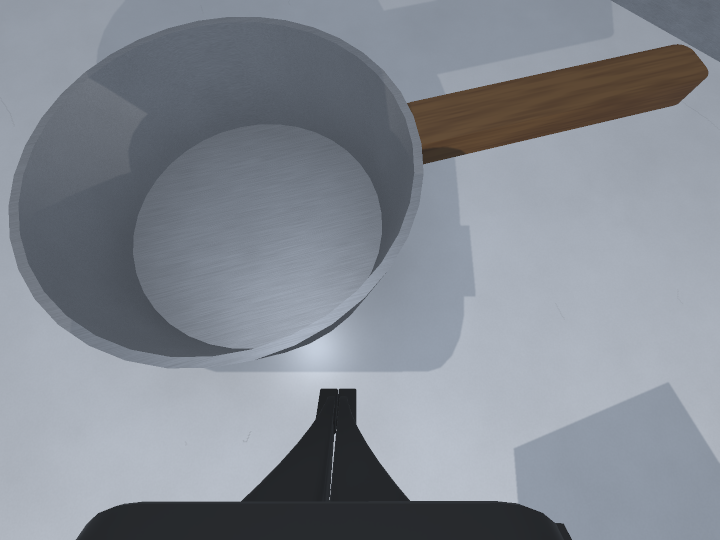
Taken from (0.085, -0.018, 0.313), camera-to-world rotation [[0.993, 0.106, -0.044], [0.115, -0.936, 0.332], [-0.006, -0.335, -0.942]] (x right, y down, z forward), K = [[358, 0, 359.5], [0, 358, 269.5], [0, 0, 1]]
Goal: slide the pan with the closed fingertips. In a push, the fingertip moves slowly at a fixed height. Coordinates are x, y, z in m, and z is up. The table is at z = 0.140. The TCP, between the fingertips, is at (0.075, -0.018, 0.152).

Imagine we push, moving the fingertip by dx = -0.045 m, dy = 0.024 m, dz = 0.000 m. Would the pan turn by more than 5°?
Yes

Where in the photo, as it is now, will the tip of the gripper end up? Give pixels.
(246, 327)

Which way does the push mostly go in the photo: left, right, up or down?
left

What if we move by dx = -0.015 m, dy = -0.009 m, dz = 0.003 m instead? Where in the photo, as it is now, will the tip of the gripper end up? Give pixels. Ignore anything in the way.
(298, 414)
